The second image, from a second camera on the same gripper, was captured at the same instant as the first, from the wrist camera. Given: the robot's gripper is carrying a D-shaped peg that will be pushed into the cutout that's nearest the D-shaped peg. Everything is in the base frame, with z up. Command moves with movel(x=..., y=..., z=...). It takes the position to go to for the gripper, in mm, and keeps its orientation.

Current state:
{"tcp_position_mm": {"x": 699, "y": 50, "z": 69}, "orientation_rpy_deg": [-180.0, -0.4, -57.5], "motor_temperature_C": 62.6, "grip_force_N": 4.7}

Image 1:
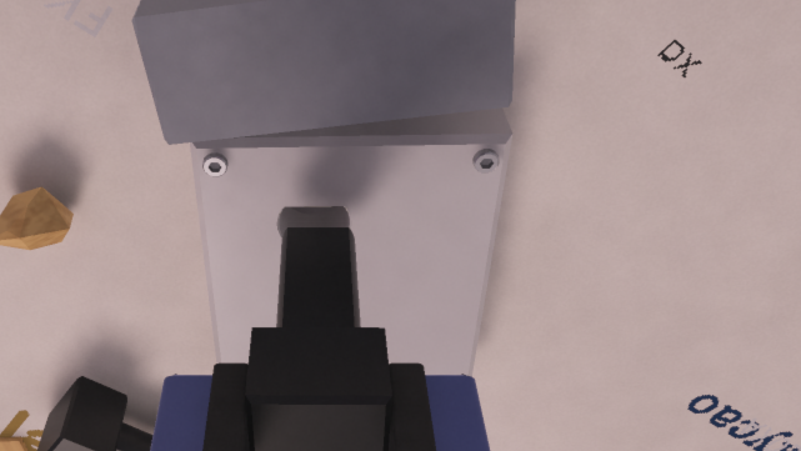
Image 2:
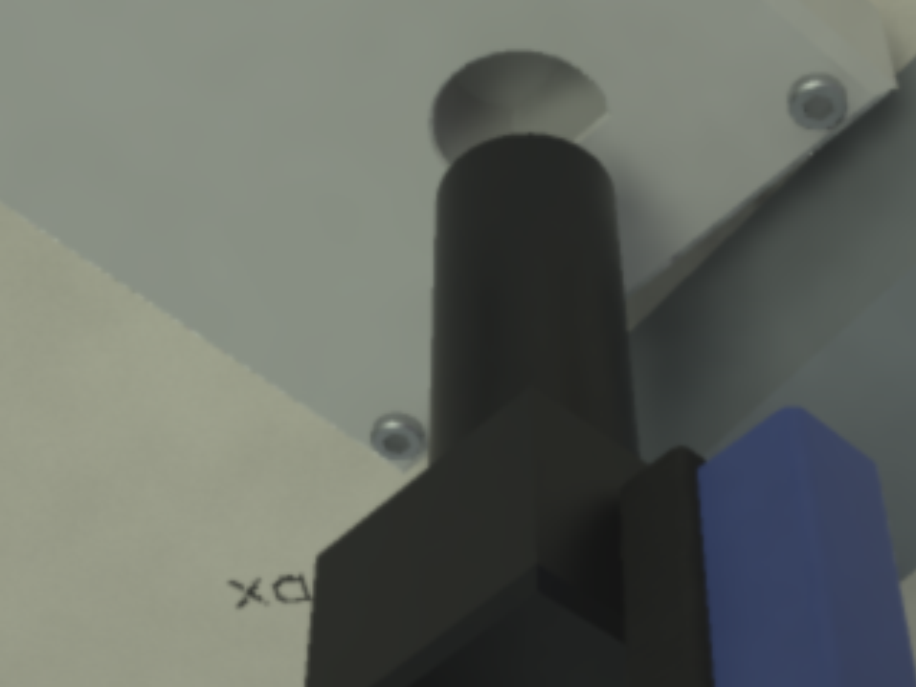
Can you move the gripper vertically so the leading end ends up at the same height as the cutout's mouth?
movel(x=699, y=50, z=59)
